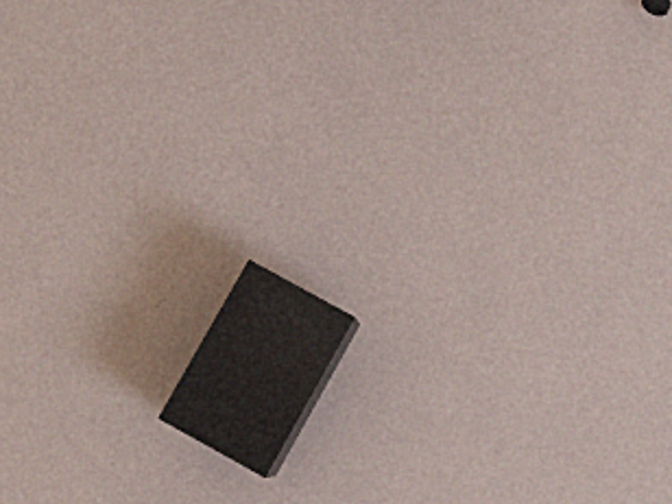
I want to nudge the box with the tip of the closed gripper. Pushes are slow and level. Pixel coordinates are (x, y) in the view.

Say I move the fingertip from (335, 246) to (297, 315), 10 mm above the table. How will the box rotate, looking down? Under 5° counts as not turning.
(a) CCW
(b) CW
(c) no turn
c
